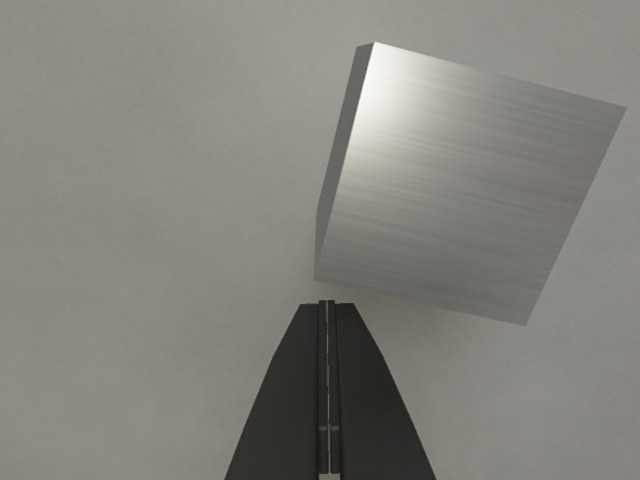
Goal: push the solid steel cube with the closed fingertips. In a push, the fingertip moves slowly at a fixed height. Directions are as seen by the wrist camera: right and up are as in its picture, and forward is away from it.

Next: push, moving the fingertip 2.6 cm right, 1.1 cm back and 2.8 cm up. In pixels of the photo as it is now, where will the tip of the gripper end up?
(440, 207)

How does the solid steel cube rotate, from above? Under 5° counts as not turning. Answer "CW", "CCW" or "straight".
CCW

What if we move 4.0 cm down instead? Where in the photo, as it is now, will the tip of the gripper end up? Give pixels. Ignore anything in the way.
(327, 479)
